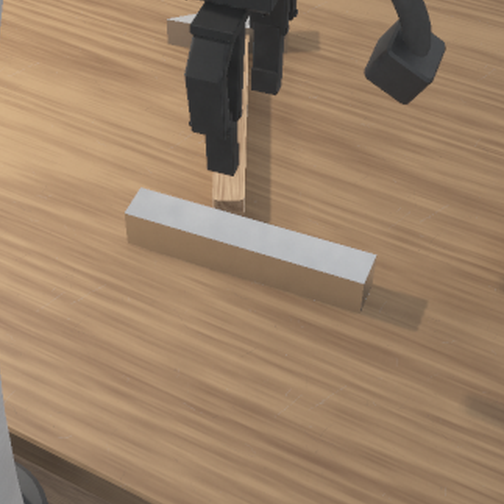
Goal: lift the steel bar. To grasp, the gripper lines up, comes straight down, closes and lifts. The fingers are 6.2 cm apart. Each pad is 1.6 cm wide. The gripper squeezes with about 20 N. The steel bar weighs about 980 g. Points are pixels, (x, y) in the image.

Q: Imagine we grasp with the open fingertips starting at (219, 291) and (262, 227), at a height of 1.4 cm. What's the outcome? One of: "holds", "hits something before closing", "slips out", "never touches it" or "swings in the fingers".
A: holds
